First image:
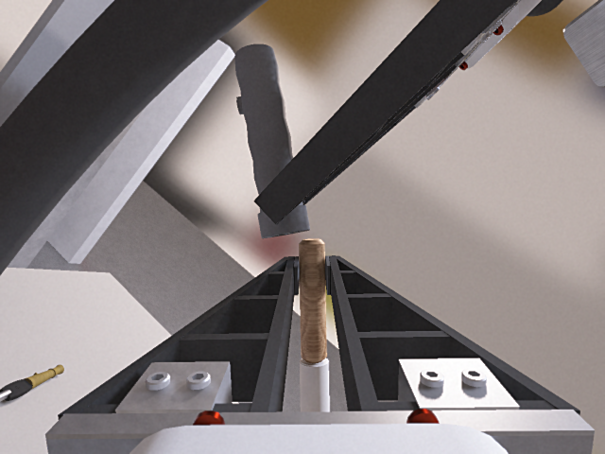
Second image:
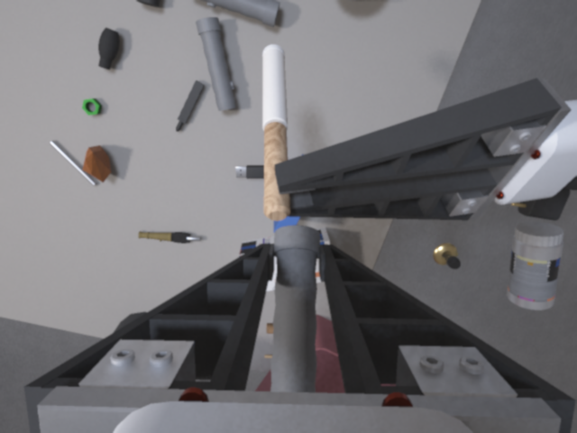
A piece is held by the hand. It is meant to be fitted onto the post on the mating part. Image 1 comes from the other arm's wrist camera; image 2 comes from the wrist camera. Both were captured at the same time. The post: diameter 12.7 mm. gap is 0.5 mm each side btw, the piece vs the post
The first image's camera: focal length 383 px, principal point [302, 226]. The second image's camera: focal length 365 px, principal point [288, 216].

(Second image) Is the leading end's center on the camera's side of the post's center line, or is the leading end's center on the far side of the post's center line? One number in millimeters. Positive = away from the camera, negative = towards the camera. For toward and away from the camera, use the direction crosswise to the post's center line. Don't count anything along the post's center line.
12.0

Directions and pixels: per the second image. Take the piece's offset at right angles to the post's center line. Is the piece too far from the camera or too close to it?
Too far from the camera, by 12.0 mm.

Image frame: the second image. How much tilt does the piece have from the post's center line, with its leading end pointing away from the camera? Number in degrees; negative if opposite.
-9

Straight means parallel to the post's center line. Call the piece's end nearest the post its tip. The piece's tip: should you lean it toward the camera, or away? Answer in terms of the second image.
away

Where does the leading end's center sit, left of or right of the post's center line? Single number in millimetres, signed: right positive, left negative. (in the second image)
9.5

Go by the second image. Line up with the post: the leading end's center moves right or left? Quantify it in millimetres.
9.5 mm left

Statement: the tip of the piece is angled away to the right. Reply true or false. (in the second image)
true
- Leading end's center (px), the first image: [286, 234]
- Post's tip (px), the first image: [311, 239]
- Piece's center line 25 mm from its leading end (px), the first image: [276, 181]
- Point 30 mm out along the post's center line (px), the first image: [310, 177]
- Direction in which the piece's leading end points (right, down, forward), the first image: [0.17, 0.98, -0.04]
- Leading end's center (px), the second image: [297, 233]
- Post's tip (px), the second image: [277, 216]
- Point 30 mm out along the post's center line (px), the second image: [278, 274]
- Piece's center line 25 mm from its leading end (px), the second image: [295, 282]
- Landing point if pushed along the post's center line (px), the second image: [296, 227]
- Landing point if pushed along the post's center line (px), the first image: [286, 241]

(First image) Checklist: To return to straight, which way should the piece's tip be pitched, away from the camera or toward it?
The tip should be pitched 4° away from the camera.
